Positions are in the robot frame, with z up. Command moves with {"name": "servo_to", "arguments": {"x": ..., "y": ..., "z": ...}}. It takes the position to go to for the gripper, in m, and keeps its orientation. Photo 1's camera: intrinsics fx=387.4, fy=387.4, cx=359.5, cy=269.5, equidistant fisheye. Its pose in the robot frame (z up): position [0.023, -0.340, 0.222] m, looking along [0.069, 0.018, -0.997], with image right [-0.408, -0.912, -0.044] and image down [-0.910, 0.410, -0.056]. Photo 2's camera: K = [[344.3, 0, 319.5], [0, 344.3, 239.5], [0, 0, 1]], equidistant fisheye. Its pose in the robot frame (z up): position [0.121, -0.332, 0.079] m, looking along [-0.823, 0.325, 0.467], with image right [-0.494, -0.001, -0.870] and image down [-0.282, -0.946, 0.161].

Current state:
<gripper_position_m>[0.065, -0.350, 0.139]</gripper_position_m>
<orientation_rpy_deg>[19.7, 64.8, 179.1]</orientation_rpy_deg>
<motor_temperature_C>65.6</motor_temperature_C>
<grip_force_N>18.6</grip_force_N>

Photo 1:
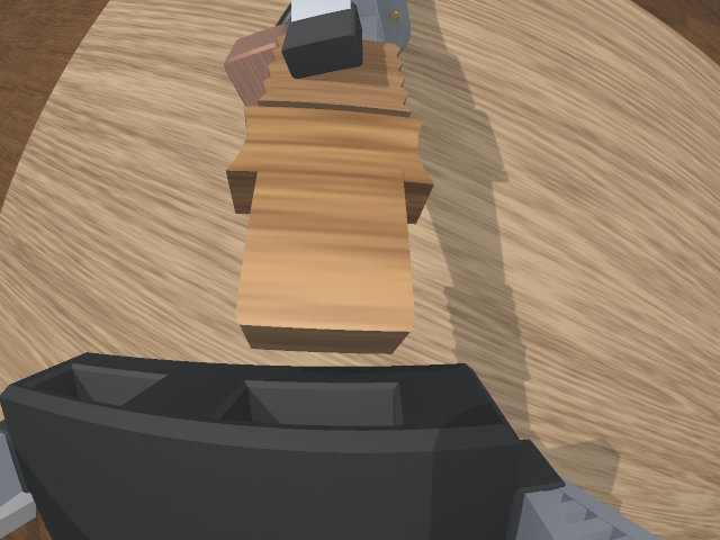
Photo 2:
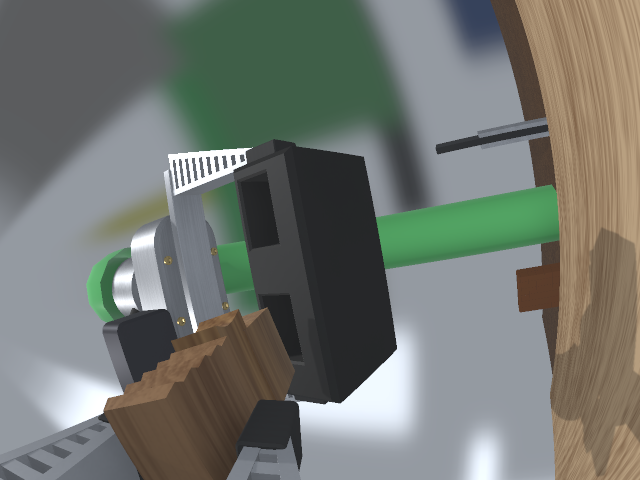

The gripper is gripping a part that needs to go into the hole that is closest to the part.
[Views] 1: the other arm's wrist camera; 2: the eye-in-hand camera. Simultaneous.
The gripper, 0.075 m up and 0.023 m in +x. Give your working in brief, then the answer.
Now at [0.065, -0.350, 0.139]
Move by [0.023, 0.000, 0.075]
x: 0.065 + 0.023 = 0.088
y: -0.350 + 0.000 = -0.350
z: 0.139 + 0.075 = 0.214
=> {"name": "servo_to", "arguments": {"x": 0.088, "y": -0.350, "z": 0.214}}
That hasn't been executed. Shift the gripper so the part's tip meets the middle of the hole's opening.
{"name": "servo_to", "arguments": {"x": 0.057, "y": -0.344, "z": 0.138}}
